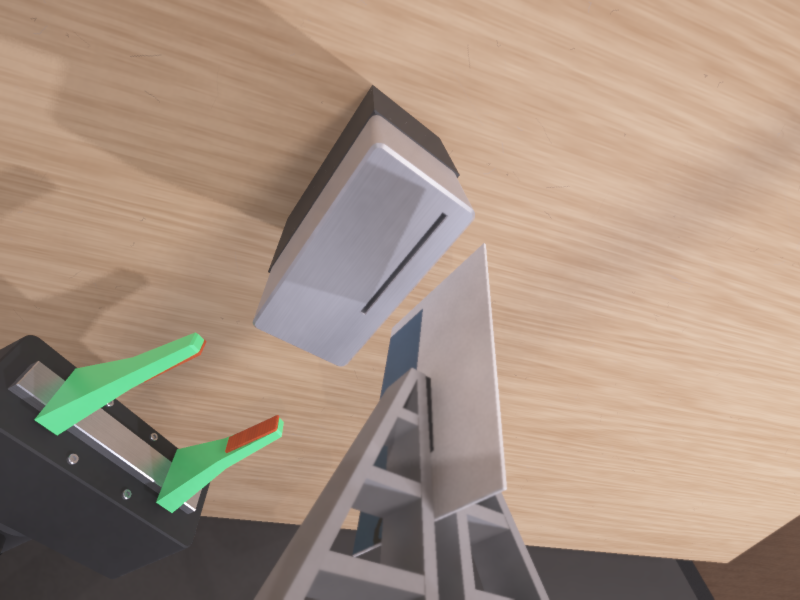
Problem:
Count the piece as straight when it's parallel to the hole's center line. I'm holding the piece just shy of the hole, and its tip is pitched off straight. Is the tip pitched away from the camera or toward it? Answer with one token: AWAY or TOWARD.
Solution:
TOWARD

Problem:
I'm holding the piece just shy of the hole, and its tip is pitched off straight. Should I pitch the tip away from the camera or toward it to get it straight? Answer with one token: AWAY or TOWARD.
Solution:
AWAY

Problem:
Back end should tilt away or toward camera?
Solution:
toward

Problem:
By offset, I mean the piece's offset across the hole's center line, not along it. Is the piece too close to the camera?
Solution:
No.

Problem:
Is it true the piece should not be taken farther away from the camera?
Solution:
Yes

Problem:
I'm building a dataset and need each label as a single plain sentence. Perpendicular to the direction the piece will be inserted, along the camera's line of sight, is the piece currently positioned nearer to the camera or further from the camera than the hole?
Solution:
It is positioned further from the camera.

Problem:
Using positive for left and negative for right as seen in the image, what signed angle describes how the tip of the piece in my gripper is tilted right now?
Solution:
-11°

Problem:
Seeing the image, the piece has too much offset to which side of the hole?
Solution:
The right

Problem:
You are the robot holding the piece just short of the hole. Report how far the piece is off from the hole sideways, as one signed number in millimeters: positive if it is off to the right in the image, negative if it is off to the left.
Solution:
+11.3 mm

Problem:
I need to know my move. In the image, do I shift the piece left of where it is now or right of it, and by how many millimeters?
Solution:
Left of it, 11.3 mm
